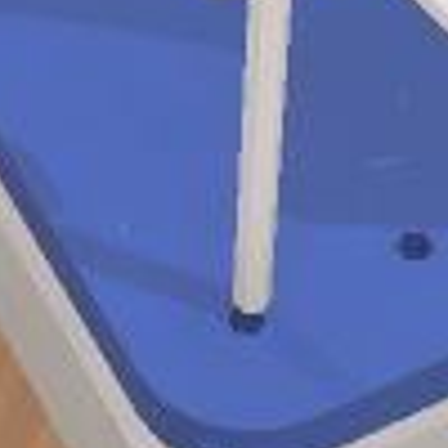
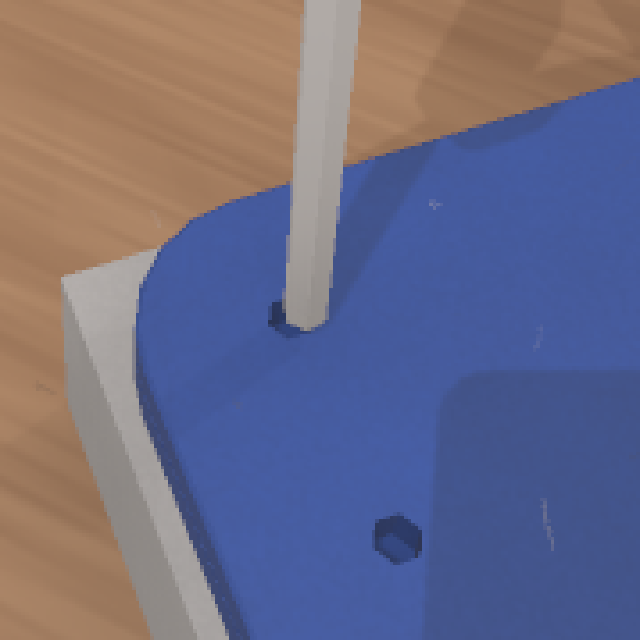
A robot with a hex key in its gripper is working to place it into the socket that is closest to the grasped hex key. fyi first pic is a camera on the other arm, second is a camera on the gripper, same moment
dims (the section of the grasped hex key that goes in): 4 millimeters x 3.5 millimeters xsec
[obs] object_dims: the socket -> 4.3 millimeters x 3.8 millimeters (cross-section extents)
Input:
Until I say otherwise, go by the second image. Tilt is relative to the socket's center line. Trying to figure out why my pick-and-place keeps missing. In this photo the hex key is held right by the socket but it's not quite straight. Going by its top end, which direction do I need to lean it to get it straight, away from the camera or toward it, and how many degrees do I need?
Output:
Away from the camera, 1.6°

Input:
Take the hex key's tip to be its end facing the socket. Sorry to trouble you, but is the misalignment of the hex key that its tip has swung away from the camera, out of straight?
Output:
Yes

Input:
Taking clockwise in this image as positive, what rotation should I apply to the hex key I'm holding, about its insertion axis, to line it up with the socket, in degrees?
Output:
+10.2°

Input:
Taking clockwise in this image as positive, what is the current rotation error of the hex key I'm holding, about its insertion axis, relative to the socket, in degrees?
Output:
-10.2°

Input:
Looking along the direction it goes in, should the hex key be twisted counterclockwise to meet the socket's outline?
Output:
No.

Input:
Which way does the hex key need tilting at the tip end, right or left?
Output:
Left

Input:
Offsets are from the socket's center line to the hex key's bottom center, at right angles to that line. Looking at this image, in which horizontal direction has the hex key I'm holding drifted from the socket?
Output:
To the right.

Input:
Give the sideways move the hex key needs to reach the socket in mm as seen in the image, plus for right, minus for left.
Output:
-1.1 mm

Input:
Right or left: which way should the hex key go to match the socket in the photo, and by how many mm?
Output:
Left, 1.1 mm
